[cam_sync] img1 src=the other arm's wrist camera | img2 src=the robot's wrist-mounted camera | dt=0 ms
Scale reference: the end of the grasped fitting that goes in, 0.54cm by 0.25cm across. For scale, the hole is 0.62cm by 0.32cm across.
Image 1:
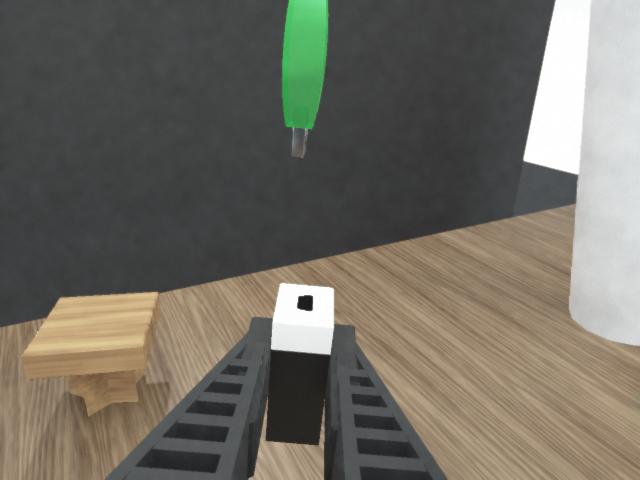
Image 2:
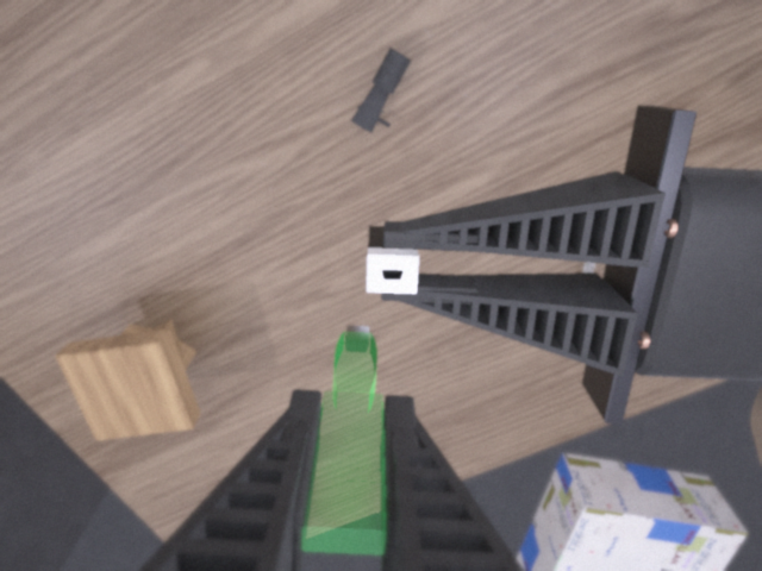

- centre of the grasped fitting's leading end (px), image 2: [357, 330]
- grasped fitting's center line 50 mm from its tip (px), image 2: [347, 477]
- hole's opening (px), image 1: [305, 302]
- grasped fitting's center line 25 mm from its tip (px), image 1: [309, 8]
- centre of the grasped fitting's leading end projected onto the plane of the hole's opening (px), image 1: [288, 279]
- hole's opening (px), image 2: [392, 274]
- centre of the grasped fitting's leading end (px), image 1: [298, 153]
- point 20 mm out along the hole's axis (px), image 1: [314, 208]

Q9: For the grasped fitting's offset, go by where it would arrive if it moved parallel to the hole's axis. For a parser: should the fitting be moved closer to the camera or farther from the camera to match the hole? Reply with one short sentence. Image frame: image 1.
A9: It should be moved closer to the camera.

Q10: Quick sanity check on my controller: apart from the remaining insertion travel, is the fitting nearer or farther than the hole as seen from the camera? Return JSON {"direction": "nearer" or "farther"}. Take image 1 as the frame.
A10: {"direction": "farther"}
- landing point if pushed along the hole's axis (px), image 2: [360, 286]
